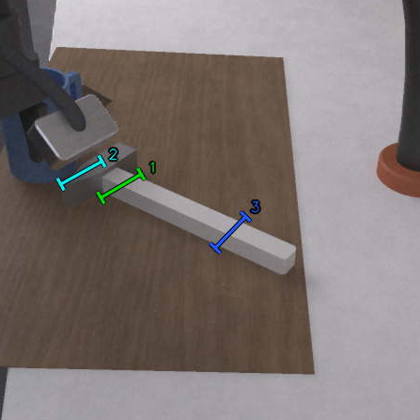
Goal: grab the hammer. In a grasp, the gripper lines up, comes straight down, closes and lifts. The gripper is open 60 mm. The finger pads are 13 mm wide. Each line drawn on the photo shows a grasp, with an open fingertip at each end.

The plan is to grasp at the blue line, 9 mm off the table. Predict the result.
It swings in the fingers, since they grip too far from its center of mass.
